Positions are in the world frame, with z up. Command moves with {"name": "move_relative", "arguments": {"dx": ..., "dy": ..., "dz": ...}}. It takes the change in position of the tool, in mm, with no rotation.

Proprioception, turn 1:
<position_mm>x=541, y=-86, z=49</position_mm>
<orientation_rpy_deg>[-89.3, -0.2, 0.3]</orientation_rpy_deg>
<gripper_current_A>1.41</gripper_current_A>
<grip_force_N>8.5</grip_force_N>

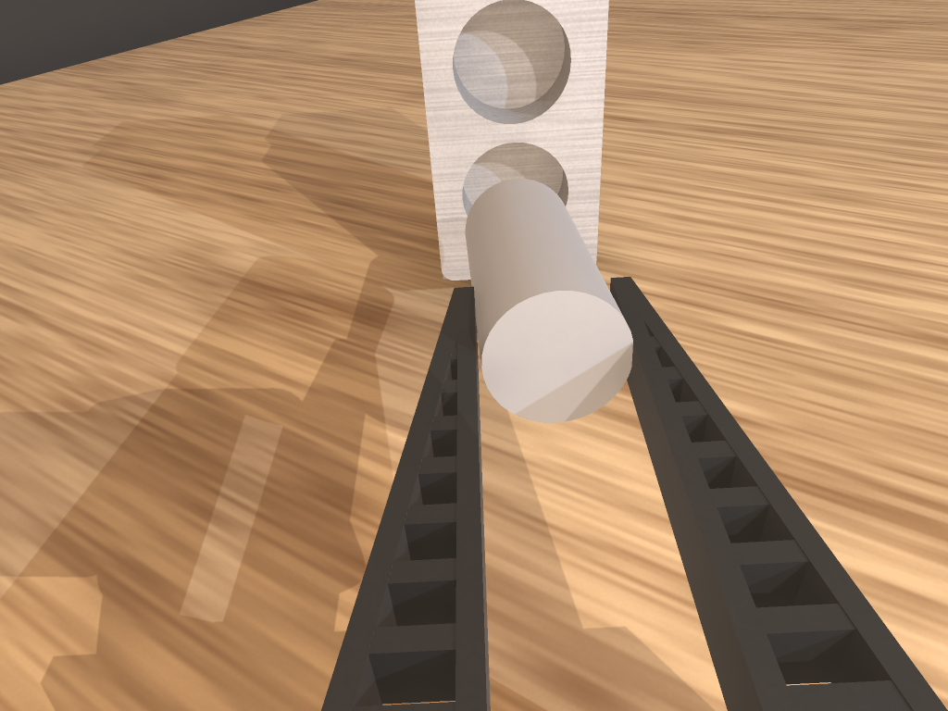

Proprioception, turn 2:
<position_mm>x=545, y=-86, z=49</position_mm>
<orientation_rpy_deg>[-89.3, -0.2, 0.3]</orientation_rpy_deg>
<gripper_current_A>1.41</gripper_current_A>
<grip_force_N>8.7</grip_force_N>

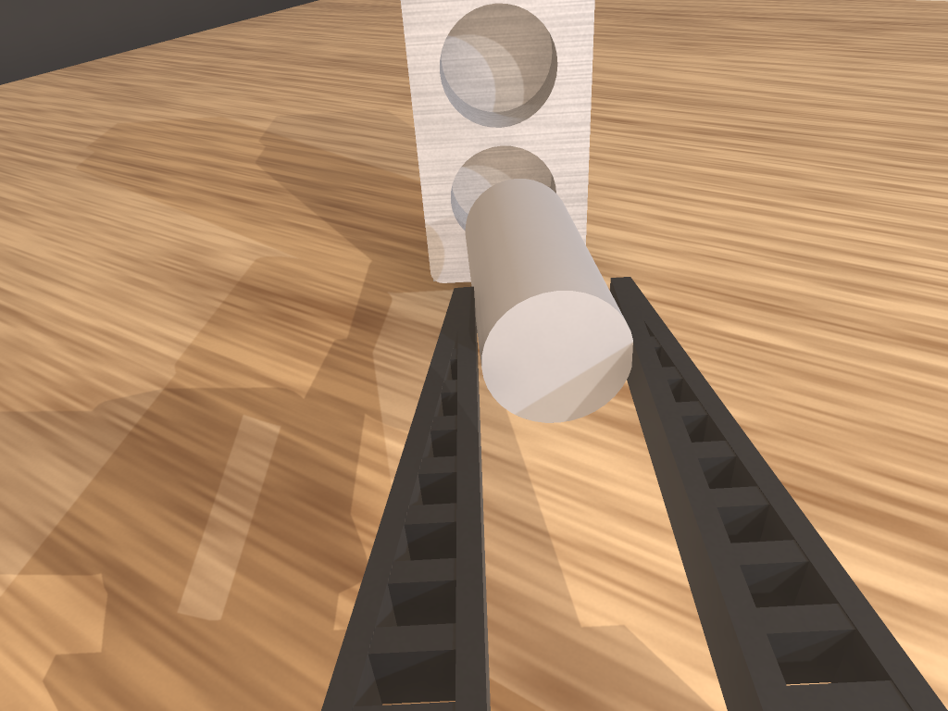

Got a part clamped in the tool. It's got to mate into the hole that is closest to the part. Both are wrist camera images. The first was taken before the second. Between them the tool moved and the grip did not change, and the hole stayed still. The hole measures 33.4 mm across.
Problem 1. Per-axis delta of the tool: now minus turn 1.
x=4, y=0, z=0
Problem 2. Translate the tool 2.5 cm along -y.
{"name": "move_relative", "arguments": {"dx": 0, "dy": -25, "dz": 0}}
